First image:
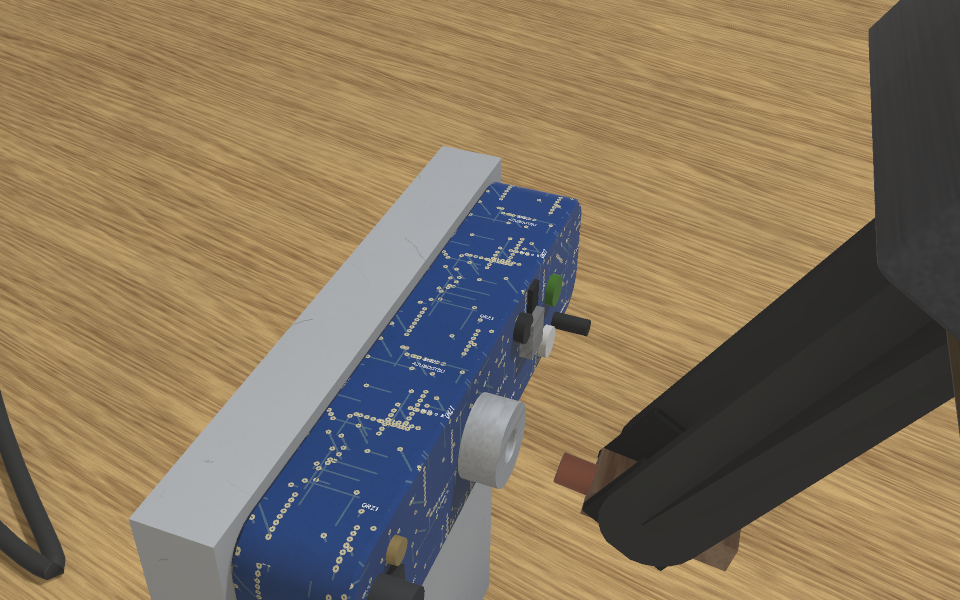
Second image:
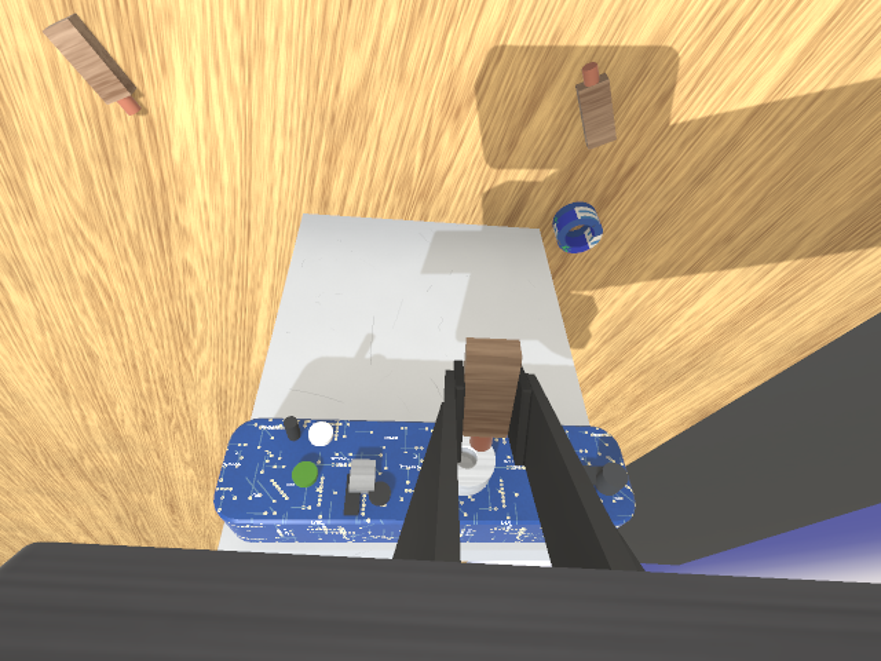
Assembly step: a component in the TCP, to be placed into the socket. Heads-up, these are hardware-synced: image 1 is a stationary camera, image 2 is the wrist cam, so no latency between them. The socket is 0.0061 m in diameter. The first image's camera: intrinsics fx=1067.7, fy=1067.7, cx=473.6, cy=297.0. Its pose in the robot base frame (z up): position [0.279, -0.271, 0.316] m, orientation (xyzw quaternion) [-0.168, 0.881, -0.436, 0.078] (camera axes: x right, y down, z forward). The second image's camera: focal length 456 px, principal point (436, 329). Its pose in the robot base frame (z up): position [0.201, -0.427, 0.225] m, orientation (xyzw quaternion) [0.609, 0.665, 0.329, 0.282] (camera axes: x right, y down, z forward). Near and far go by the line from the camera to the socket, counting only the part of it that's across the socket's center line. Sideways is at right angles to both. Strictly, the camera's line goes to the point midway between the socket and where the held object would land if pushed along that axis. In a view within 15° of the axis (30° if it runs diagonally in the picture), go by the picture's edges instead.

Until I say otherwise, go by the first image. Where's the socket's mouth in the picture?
(511, 445)
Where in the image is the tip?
(558, 467)
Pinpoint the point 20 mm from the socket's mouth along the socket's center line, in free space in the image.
(615, 475)
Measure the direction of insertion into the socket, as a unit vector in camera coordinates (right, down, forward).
[-0.93, -0.23, 0.28]
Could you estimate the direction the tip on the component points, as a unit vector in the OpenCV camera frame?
[-0.93, -0.36, 0.09]
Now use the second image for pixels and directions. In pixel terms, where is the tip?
(480, 443)
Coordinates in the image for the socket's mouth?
(466, 457)
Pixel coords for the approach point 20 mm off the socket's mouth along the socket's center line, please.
(478, 424)
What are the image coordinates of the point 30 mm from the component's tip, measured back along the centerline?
(492, 358)
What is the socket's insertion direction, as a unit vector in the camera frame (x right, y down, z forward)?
[-0.10, 0.62, 0.78]
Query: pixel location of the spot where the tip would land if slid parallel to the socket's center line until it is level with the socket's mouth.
(474, 458)
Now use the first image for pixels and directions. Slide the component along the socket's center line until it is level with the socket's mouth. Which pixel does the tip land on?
(507, 452)
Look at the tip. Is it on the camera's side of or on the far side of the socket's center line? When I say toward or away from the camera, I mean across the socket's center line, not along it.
camera's side
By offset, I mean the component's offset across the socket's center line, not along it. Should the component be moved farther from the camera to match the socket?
Yes
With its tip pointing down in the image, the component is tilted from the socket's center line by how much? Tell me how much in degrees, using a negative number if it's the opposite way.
-6
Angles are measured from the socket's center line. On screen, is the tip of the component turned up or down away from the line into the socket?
up
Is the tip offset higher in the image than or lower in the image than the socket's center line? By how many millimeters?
lower, 1 mm
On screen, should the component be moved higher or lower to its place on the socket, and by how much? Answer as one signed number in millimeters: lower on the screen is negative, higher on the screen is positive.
+1 mm
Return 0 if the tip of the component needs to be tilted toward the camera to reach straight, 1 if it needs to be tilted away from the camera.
1
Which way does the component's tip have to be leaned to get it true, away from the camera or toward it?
Away
